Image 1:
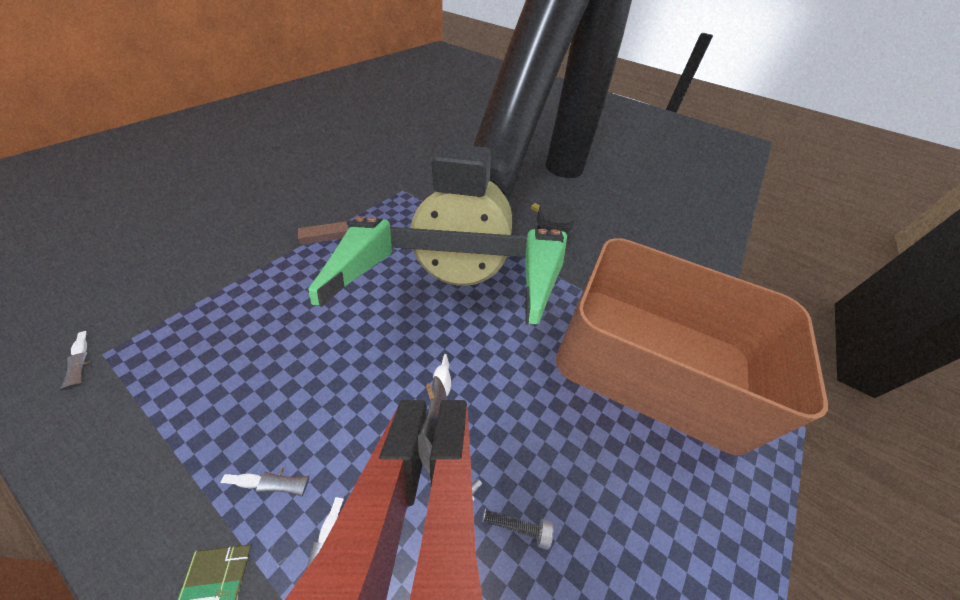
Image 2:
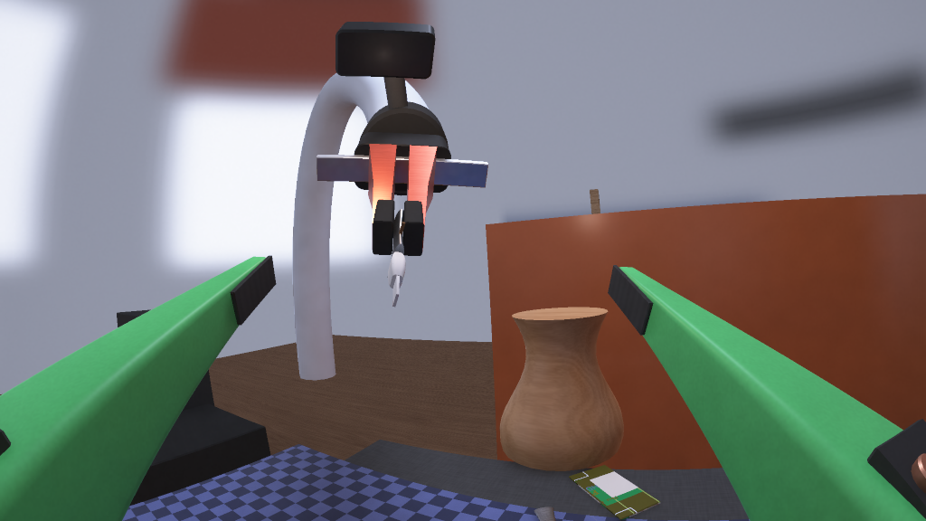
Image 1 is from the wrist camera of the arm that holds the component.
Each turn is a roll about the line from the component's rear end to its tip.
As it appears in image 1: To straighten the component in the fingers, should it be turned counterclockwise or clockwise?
Clockwise
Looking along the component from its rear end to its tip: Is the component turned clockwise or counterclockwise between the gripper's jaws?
Counterclockwise
